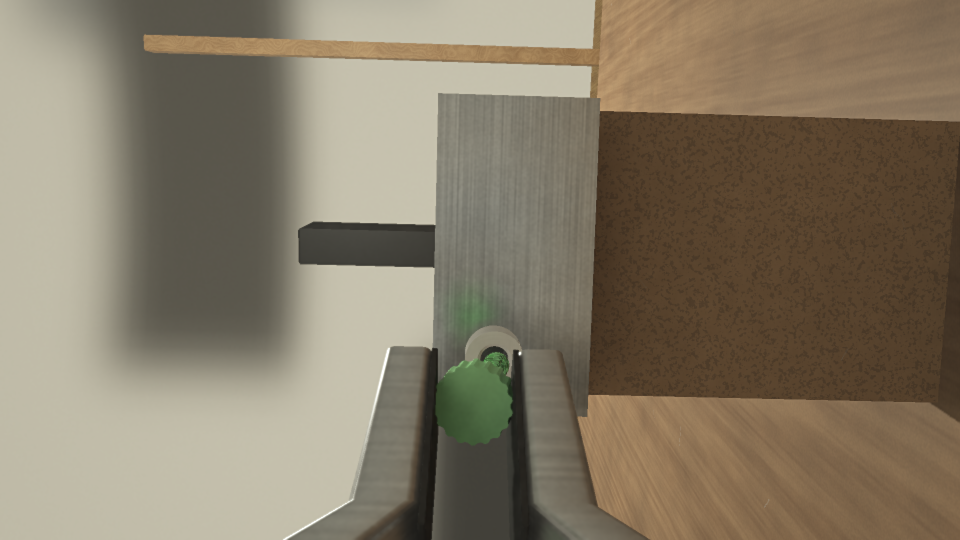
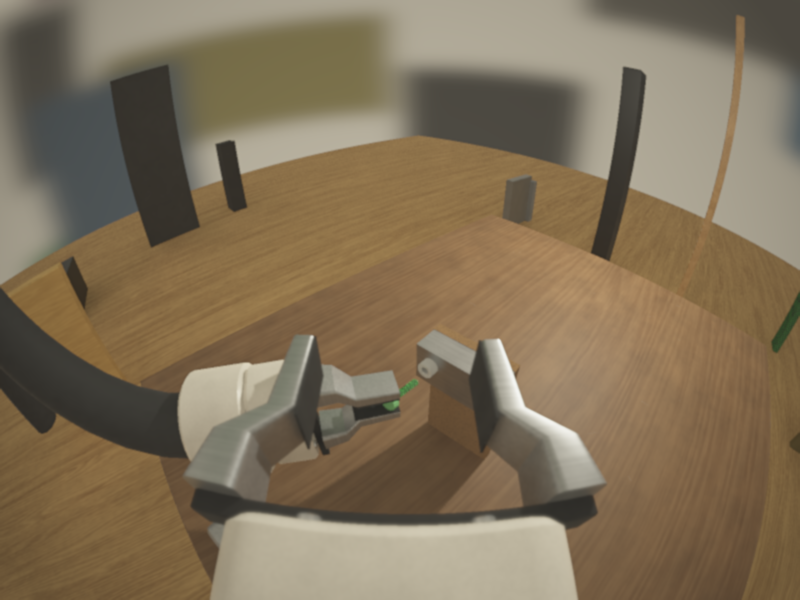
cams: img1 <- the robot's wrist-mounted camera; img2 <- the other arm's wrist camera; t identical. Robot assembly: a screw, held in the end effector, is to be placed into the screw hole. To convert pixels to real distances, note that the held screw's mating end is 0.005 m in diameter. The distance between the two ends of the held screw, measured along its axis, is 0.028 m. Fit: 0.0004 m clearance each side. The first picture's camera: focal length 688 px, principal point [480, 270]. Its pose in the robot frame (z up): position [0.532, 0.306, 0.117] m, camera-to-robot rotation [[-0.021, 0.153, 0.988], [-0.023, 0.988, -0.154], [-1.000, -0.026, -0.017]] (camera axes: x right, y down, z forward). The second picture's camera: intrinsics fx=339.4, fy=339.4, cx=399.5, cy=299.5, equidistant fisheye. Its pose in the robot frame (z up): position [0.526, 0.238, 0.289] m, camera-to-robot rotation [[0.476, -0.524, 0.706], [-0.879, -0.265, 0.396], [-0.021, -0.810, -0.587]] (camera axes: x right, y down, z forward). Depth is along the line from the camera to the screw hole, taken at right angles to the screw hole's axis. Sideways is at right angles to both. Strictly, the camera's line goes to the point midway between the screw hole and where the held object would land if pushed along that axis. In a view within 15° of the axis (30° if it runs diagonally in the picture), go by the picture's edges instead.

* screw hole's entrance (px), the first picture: [494, 360]
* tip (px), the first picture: [496, 364]
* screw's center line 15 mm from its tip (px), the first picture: [485, 383]
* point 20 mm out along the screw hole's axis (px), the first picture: [498, 385]
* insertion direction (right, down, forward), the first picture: [-0.01, -0.08, 1.00]
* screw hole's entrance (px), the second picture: [424, 371]
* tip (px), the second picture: [415, 381]
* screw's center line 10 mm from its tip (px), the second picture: [406, 388]
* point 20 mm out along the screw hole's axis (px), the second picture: [405, 387]
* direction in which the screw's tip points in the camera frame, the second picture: [0.66, -0.31, 0.68]
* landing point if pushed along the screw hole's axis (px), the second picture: [426, 372]
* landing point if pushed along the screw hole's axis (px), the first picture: [494, 352]
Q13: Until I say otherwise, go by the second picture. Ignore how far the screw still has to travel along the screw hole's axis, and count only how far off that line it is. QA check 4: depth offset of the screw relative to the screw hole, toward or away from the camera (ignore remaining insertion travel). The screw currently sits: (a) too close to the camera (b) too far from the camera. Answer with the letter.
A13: a
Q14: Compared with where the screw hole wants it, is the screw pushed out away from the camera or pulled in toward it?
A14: Pulled in
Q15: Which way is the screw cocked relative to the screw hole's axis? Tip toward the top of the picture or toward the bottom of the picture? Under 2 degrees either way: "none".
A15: down
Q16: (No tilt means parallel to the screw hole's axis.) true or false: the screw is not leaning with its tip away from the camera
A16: false
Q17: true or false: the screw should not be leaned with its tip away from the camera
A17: true
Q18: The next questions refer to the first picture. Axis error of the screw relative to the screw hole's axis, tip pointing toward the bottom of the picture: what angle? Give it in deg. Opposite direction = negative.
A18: 0
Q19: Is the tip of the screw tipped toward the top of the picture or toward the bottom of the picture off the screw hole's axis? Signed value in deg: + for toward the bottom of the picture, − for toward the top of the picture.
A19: 0
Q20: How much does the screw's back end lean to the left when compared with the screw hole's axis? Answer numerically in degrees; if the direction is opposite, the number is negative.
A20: 10
